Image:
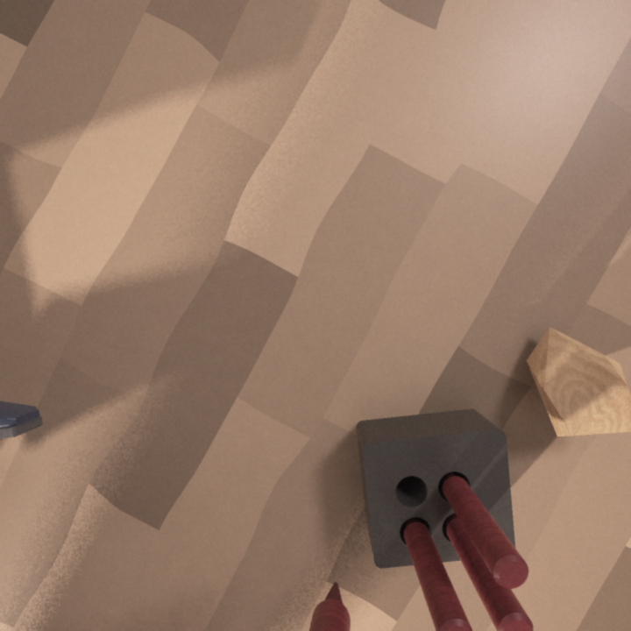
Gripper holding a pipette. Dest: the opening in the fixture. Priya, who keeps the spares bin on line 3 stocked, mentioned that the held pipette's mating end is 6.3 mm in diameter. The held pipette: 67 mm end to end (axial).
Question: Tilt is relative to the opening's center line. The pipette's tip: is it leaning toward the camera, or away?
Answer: away
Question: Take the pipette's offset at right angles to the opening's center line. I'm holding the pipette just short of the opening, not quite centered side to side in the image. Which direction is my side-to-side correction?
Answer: Rightward.
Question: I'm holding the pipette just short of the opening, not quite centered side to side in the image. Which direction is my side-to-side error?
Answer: Leftward.
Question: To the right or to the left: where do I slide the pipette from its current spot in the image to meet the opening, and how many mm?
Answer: To the right, 28 mm
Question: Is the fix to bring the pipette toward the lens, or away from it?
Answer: Toward the lens, 4 mm.
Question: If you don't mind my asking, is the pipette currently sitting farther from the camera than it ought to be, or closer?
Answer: farther
